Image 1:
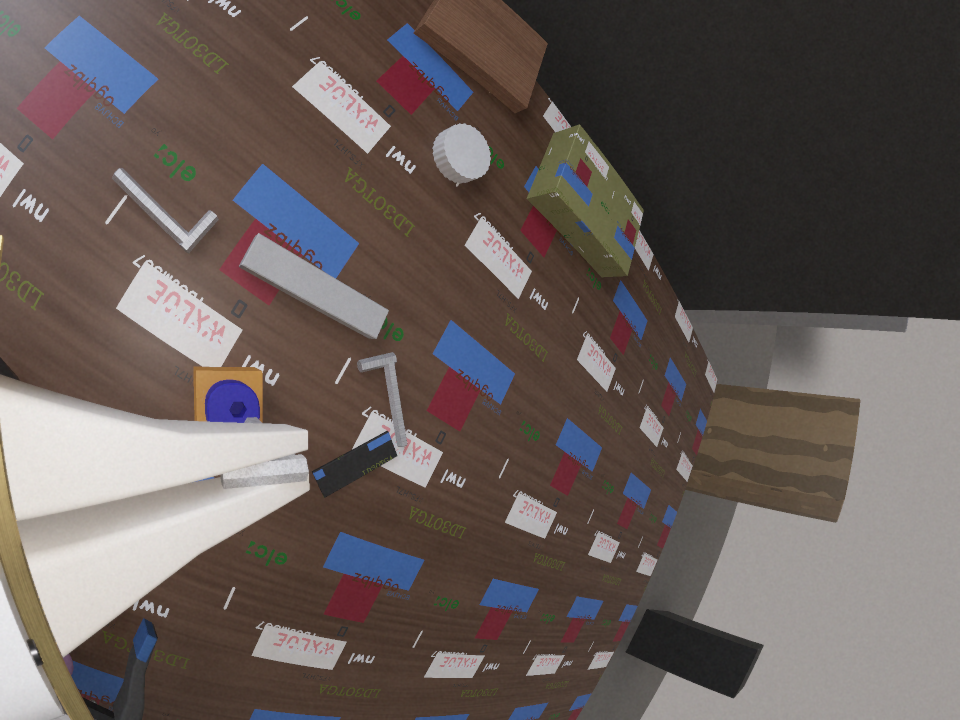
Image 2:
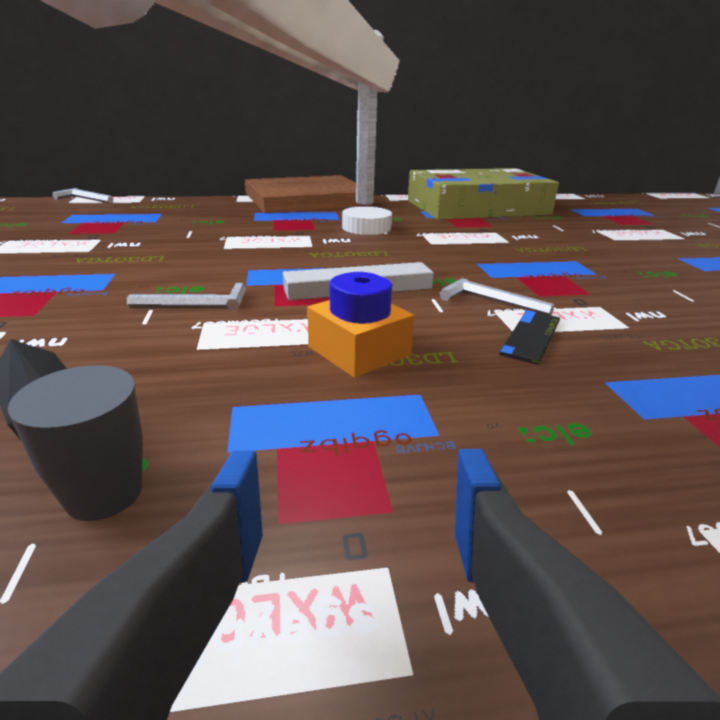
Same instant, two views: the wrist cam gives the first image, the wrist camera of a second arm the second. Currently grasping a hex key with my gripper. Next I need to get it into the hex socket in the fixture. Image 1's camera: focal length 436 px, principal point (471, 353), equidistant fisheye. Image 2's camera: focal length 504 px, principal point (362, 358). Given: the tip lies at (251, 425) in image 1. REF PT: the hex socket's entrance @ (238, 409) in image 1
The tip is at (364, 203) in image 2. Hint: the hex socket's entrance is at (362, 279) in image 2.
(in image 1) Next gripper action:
It's lined up and straight, so slide it straight in.
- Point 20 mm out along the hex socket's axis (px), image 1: (245, 418)
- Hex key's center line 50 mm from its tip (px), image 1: (284, 461)
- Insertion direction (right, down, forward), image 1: [-0.64, -0.06, 0.77]
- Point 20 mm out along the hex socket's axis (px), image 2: (363, 235)
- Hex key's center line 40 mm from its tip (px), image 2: (367, 95)
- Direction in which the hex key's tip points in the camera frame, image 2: [-0.03, 0.87, 0.49]
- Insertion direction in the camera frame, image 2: [-0.03, 0.87, 0.49]
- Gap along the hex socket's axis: 33.8 mm
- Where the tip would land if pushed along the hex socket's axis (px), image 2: (362, 279)
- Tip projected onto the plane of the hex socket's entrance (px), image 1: (238, 409)
